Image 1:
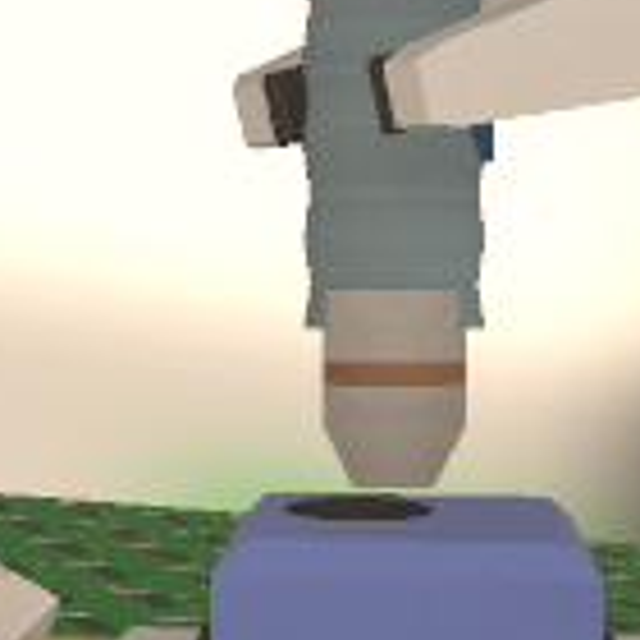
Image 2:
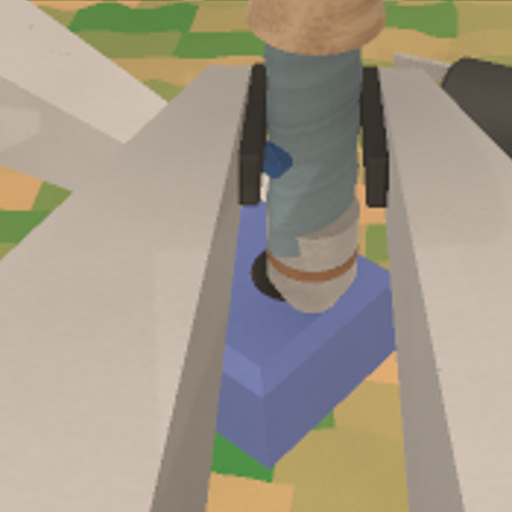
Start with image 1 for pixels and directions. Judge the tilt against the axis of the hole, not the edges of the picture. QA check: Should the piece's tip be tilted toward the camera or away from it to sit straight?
The tip should be tilted 3° away from the camera.
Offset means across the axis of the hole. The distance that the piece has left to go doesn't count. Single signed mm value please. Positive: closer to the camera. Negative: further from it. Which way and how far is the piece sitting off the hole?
-5.5
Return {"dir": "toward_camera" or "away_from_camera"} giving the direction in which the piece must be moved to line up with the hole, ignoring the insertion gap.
{"dir": "toward_camera"}
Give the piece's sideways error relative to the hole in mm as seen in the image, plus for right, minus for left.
+2.8 mm
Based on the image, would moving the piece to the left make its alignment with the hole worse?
No
